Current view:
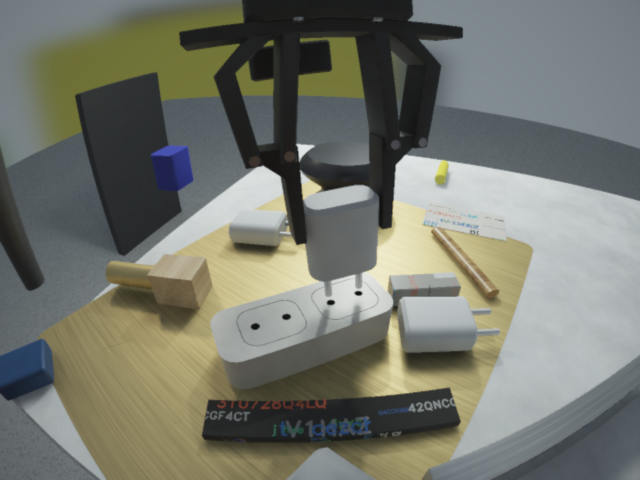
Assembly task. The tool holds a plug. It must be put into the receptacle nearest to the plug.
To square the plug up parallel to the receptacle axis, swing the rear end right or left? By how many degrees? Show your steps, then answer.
Bottom at (343, 291)
50 mm back along its center line: (340, 221)
If it were straight, that would be at (345, 217)
The difference has a component of 4.7 px left
At about 1.95 px/mm, that's 4.7 / 1.95 = 2.4 mm
Its rear end leans asin(2.4 / 50) = 3° that way, so its bottom points right
Answer: 3° right
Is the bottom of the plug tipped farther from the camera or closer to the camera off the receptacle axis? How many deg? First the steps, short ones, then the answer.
If it were straight, the plug would be seen about 49° from end-on
It's seen about 45° from end-on
Its rear end leans 49 - 45 = 4° closer to the camera, so its bottom points farther from the camera
Answer: 4° farther
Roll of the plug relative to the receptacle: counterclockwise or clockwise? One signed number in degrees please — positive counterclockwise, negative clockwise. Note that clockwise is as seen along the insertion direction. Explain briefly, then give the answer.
Across its bottom, its midline runs from (325, 295) to (362, 286)
Matched to the receptacle, that would run from (326, 297) to (360, 284)
So it's rolled about 9° clockwise
Answer: -9
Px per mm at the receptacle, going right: 1.6
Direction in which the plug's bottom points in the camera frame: [0.07, 0.80, 0.59]
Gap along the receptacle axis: 6.0 mm
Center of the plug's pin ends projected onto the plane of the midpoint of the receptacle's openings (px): (343, 298)
